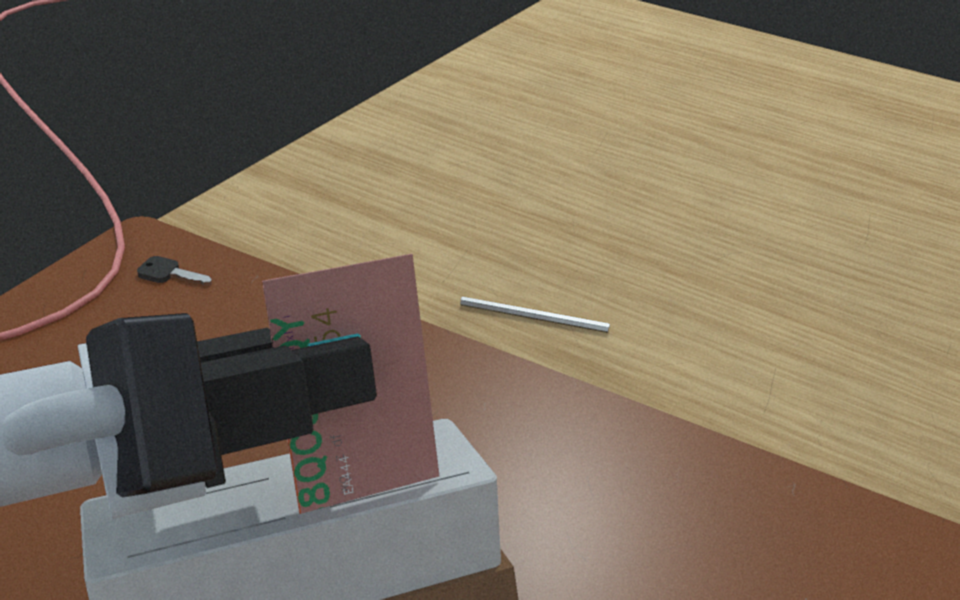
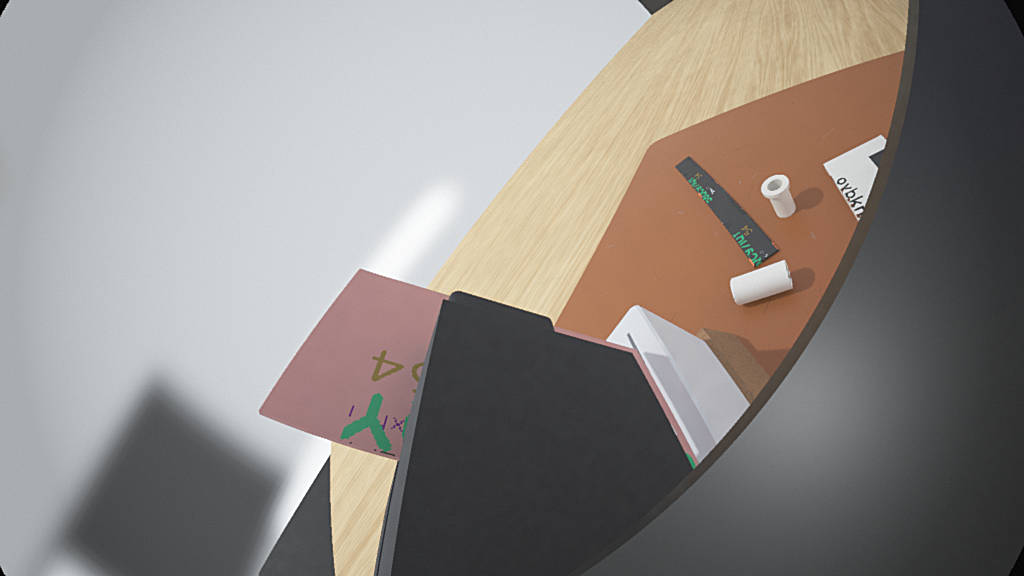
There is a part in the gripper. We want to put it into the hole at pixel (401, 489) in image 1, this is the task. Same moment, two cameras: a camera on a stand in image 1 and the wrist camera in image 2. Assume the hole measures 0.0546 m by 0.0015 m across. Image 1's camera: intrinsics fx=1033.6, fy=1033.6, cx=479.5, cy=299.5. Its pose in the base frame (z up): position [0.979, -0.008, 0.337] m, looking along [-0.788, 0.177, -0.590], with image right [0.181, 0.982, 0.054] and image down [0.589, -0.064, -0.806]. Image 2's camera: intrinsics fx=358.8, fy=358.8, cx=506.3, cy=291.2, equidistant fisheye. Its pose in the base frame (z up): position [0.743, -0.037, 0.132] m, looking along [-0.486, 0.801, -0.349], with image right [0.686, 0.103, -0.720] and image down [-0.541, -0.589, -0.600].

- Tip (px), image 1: (371, 494)
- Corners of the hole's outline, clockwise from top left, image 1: (331, 505), (466, 471), (467, 473), (332, 507)
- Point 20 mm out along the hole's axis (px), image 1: (396, 442)
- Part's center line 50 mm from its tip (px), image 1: (353, 365)
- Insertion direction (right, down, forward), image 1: [0.05, 0.93, 0.36]
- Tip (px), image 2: (669, 409)
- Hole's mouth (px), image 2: (654, 386)
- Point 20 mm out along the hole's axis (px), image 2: (602, 366)
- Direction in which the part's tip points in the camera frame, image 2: [0.94, 0.29, 0.19]
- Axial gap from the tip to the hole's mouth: 2.2 mm
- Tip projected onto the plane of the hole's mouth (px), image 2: (674, 411)
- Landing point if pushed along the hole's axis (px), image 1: (371, 499)
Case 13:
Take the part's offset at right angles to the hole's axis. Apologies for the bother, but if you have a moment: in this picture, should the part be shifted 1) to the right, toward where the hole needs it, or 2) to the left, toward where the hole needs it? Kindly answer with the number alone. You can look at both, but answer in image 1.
1
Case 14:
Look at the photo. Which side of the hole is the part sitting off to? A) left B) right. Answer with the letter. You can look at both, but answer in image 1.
A
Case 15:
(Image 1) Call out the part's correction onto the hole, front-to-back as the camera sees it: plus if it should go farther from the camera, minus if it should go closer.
+5.0 mm
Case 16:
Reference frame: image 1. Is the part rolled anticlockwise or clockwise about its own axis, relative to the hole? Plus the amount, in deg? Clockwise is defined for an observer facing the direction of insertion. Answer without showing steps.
Anticlockwise, 2°
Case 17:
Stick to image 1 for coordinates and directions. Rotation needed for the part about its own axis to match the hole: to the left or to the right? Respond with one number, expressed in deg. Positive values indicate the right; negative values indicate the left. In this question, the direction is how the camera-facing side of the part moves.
-2
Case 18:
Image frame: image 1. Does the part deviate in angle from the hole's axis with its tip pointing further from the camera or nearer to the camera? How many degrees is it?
Nearer, 7°
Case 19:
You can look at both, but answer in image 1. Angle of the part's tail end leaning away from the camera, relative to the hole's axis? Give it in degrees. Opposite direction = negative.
7
